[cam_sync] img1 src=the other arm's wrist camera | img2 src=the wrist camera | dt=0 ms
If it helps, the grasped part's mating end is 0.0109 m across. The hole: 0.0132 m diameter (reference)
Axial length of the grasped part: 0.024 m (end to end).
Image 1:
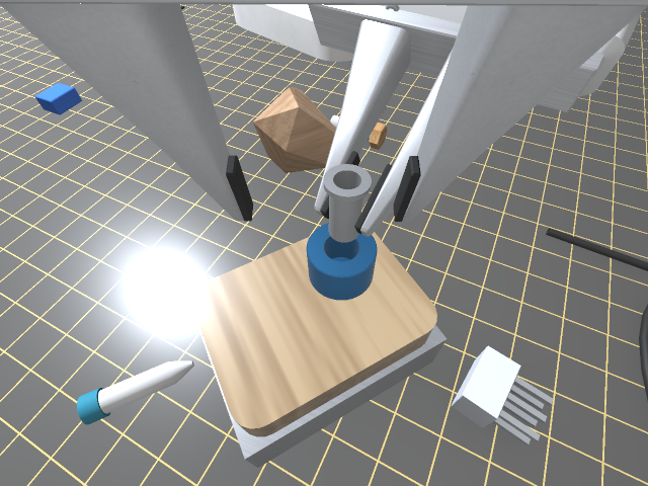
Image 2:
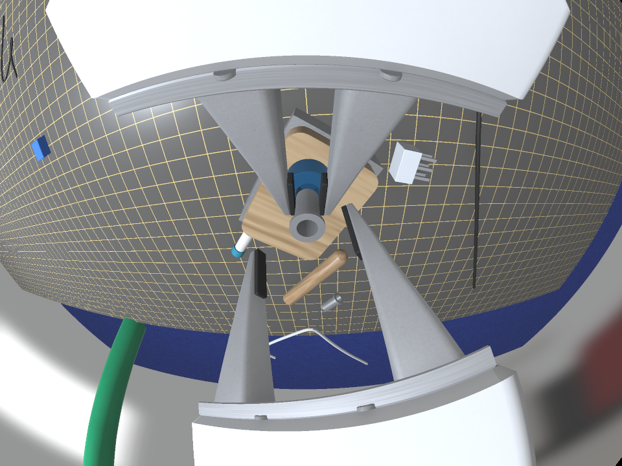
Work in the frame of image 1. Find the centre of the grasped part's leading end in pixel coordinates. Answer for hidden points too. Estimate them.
(343, 230)
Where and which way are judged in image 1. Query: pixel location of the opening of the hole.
(341, 246)
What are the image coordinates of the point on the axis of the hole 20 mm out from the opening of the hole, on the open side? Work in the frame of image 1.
(342, 210)
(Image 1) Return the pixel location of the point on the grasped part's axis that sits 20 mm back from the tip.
(346, 189)
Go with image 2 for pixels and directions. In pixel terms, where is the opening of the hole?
(308, 194)
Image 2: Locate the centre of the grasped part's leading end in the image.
(307, 198)
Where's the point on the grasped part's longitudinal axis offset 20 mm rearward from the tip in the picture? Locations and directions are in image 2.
(307, 222)
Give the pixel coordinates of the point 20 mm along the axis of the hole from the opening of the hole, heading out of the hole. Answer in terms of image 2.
(307, 217)
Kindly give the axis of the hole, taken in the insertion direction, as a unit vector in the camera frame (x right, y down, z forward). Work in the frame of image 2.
[0.01, -0.63, 0.78]
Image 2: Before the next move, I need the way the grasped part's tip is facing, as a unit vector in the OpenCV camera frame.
[0.00, -0.61, 0.79]
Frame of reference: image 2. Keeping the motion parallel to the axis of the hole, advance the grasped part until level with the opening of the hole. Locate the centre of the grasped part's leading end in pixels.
(307, 191)
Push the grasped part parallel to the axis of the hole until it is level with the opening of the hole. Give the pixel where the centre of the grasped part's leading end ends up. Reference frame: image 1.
(343, 242)
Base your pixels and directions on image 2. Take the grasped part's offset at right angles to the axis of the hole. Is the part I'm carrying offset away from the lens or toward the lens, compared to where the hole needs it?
It's offset toward the lens.
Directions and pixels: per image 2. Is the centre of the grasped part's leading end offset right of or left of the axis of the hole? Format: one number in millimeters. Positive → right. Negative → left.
0
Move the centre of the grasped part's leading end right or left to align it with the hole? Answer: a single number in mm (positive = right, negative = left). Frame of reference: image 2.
0
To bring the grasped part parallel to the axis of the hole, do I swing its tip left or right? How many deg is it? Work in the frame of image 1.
right, 1°
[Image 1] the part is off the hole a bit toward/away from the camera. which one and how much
away, 2 mm
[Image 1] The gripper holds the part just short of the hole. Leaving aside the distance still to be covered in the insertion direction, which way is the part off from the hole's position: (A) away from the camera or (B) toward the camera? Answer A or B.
A
